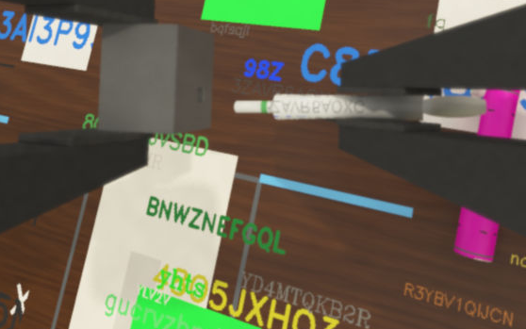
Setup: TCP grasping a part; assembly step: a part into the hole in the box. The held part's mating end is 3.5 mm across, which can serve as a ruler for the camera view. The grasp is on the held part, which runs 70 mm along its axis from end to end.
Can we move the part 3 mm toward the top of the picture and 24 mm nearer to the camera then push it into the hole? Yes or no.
No. Swing the part's rear end 2° toward the bottom of the picture, pivoting on its tip. Then make that move, and guide it straight in.
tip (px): (236, 106)
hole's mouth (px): (200, 94)
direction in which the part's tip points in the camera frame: [-0.97, 0.02, 0.23]
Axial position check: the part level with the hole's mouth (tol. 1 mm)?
yes
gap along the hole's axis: 0 mm
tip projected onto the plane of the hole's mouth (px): (235, 106)
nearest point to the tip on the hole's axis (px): (201, 94)
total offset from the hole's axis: 24 mm
